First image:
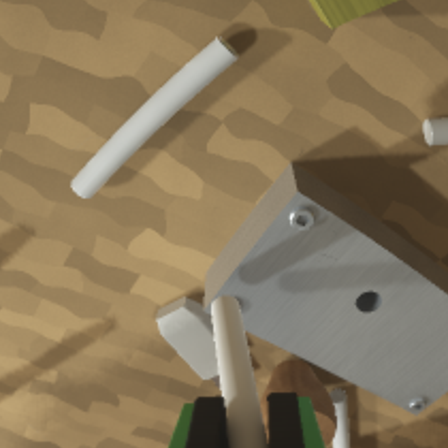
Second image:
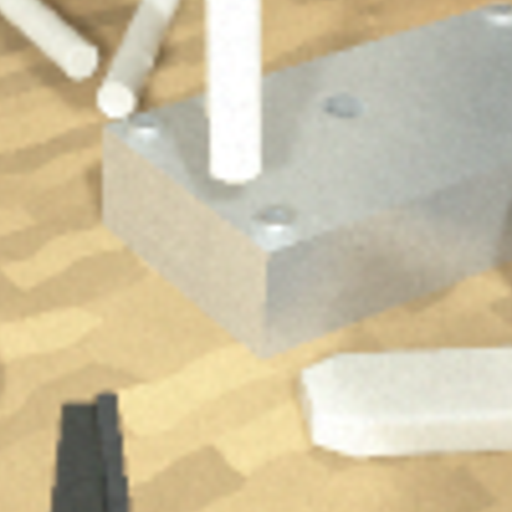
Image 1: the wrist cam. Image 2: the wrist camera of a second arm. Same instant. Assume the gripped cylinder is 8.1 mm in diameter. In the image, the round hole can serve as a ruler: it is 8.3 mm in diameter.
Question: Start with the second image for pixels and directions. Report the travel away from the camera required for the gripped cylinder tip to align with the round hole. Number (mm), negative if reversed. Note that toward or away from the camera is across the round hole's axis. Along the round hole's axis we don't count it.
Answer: 40.2

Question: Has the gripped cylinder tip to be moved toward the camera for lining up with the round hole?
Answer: No

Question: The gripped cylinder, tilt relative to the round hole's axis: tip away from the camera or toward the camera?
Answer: Toward

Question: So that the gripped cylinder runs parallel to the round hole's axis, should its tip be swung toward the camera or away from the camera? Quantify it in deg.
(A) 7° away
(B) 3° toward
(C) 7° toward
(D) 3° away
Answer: A

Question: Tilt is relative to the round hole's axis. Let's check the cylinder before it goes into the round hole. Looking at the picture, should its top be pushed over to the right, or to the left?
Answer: Right

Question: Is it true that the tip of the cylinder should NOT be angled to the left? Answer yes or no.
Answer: no

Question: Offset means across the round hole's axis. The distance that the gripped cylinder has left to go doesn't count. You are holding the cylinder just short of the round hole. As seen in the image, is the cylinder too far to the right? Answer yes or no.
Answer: No

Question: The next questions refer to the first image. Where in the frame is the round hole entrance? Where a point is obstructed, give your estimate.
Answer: (368, 302)

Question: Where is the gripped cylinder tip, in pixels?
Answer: (225, 306)

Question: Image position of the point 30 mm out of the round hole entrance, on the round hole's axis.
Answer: (389, 371)

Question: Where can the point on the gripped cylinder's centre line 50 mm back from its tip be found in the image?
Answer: (247, 437)

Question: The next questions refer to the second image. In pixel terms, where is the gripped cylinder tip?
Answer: (235, 172)

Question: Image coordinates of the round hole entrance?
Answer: (344, 105)

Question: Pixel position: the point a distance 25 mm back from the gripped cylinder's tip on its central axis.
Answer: (233, 21)

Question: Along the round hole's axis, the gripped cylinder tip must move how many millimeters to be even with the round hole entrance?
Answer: 8.6 mm

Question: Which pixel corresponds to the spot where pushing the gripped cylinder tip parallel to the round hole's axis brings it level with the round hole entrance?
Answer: (233, 218)

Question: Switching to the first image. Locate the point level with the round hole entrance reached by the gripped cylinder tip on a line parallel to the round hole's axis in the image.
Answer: (225, 288)

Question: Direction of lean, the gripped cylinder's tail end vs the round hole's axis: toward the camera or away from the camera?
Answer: Toward

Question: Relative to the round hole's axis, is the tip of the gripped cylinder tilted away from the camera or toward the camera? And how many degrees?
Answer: Away, 4°
